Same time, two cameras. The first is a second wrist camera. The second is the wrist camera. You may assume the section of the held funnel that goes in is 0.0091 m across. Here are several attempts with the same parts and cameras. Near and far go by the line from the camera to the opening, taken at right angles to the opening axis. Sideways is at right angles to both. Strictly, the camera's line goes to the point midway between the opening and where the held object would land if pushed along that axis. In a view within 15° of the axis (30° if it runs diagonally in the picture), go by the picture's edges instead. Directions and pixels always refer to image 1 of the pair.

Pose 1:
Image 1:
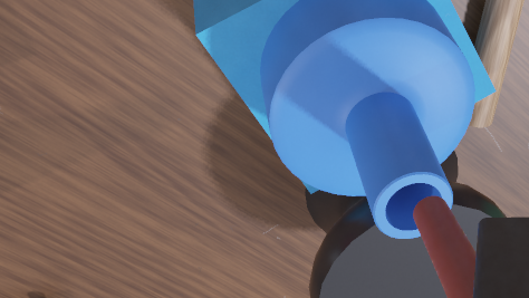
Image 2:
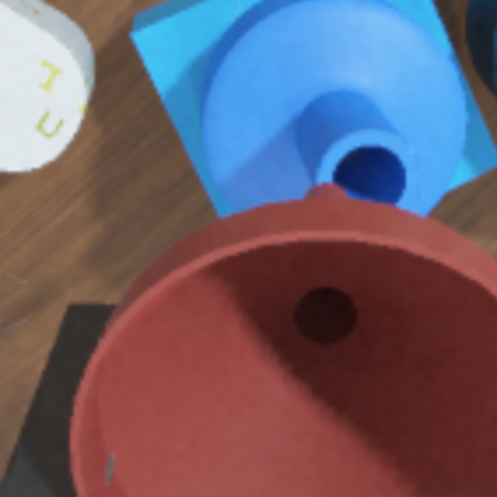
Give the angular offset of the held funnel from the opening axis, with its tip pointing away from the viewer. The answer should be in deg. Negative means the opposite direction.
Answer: 7

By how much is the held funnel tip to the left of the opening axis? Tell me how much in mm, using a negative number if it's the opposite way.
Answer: -2.8

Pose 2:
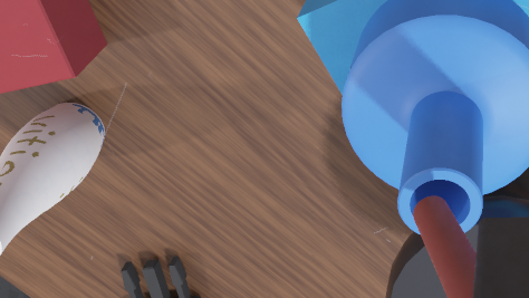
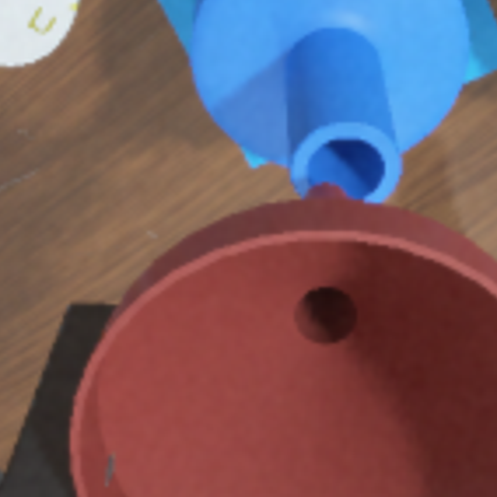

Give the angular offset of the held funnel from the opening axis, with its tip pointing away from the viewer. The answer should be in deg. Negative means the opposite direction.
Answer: 5

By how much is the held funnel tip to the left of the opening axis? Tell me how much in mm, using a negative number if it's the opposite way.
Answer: 1.8

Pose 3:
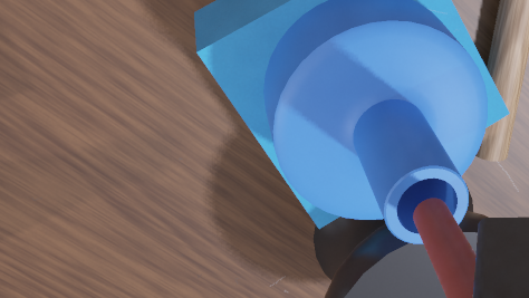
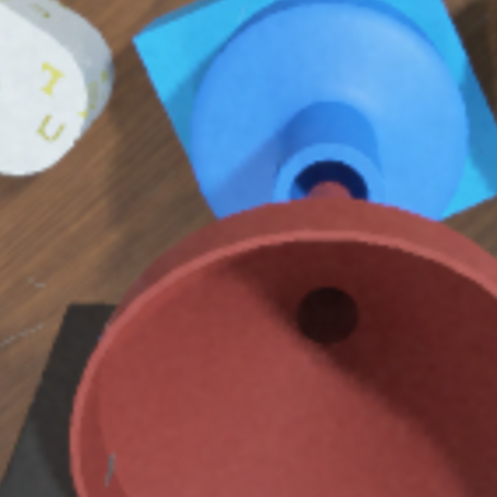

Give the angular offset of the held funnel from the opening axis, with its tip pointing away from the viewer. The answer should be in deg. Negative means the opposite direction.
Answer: 0

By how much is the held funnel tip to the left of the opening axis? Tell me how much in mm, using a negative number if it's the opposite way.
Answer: 0.2
